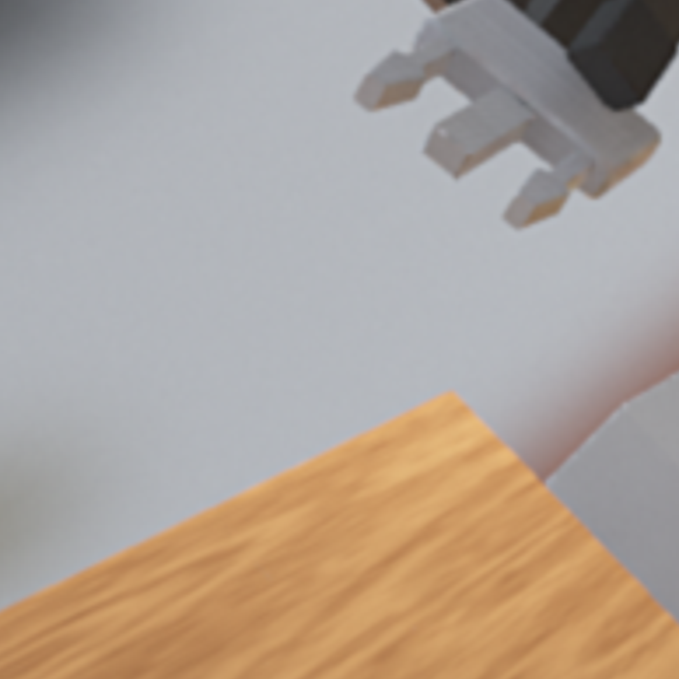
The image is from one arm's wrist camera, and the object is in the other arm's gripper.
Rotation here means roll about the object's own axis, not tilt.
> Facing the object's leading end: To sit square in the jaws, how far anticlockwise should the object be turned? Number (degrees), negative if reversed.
-29
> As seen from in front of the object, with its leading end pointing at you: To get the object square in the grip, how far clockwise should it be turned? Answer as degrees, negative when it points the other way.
29
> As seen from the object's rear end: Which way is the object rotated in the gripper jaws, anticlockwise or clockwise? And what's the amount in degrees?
Clockwise, 29°
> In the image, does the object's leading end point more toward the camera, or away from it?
Toward
